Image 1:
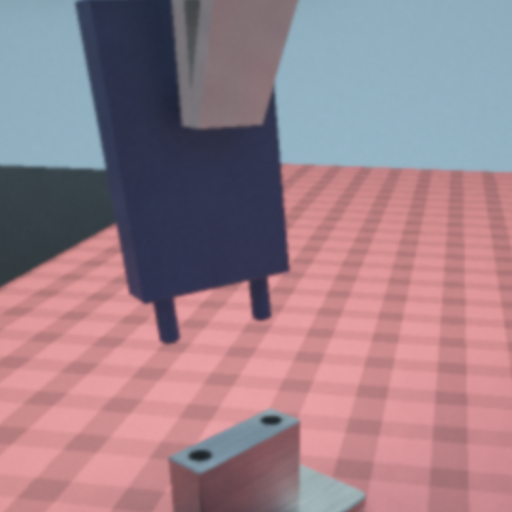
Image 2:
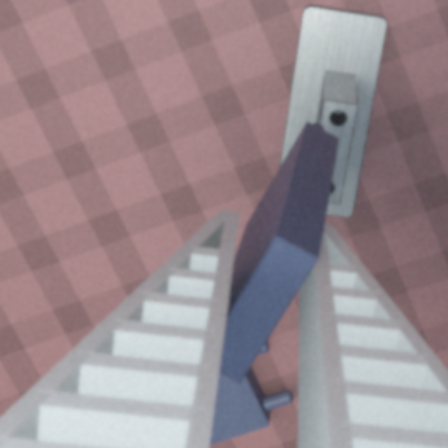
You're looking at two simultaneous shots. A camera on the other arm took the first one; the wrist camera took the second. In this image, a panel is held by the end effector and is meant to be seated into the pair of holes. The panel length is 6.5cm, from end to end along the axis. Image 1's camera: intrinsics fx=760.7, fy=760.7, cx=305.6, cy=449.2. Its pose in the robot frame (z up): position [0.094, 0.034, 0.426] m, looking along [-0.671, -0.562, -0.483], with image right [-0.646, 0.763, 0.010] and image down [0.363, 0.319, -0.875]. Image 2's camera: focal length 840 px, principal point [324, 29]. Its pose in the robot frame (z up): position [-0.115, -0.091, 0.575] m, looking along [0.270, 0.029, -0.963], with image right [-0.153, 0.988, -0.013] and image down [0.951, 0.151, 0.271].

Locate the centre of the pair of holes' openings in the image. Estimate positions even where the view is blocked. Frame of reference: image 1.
[237, 437]
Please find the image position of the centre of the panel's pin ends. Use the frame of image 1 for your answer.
[217, 329]
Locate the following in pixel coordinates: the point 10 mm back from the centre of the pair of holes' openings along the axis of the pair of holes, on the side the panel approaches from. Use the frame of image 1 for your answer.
[235, 397]
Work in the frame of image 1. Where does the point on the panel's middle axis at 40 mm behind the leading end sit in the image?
[192, 139]
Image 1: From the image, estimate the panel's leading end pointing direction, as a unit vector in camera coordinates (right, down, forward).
[0.07, 0.88, 0.47]
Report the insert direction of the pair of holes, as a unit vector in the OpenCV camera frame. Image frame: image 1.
[-0.01, 0.88, 0.48]
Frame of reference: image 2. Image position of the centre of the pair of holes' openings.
[332, 153]
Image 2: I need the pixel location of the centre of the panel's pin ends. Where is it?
[296, 163]
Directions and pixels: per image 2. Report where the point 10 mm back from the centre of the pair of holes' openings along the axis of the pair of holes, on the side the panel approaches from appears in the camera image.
[332, 167]
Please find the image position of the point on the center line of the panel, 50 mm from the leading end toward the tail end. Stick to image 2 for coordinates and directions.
[268, 269]
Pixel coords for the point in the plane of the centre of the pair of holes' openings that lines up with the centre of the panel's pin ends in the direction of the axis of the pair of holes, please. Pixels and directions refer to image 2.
[300, 132]
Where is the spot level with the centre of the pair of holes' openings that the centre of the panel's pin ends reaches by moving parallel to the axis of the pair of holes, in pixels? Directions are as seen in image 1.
[221, 415]
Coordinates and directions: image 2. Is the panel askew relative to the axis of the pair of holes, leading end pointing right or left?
right
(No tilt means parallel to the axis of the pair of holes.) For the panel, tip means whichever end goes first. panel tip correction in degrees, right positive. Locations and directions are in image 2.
-4
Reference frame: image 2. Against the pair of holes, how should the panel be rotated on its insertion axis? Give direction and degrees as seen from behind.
Anticlockwise 20°
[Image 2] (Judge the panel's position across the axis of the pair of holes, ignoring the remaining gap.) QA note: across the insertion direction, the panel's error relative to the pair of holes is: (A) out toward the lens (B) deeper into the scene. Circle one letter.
A
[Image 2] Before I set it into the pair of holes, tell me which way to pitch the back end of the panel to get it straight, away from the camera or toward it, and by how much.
Toward the camera by 2°
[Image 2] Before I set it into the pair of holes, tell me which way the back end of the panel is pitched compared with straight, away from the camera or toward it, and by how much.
Away from the camera by 2°
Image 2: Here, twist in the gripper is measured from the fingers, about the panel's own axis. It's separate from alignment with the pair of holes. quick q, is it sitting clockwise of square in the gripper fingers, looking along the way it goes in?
yes
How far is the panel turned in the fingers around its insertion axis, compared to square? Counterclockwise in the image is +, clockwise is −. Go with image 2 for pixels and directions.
-19°
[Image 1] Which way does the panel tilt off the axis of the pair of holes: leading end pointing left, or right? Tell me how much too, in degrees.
right, 5°
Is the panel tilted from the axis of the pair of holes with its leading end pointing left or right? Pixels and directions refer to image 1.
right
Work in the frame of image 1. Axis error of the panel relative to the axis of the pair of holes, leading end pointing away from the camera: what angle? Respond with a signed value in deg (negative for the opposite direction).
-1
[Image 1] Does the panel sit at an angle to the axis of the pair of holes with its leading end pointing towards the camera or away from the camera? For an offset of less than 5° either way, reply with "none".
none
